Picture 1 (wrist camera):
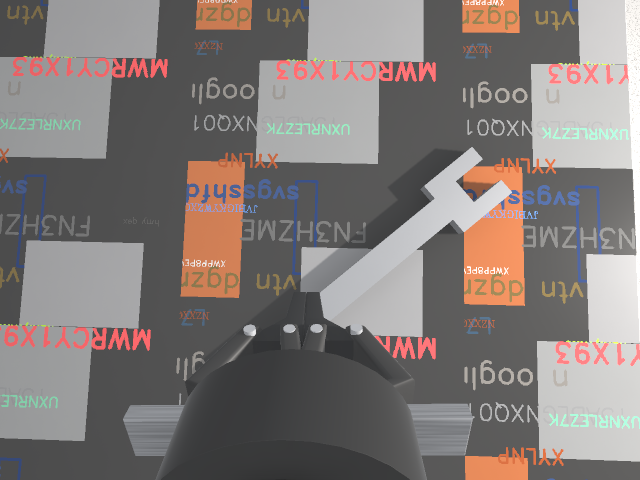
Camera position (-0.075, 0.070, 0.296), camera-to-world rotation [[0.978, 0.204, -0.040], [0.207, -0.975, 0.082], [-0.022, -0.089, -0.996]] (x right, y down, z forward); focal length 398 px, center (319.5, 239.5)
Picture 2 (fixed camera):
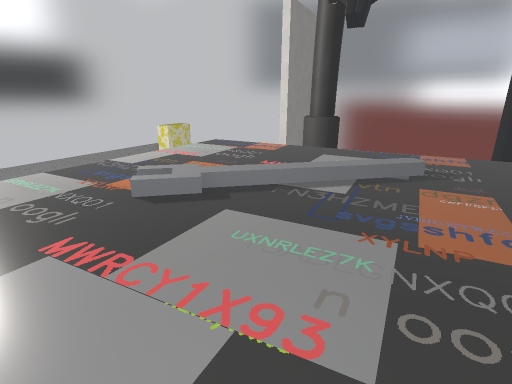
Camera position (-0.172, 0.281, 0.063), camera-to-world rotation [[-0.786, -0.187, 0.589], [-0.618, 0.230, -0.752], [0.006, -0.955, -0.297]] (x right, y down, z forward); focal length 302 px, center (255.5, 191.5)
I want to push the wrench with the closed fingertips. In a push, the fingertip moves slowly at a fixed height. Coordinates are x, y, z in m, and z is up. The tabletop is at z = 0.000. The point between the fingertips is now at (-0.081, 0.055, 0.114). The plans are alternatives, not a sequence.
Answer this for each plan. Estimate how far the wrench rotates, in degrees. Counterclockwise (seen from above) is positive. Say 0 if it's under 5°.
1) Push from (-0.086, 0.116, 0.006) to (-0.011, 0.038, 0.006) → 34
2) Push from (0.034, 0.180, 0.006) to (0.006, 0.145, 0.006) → 0
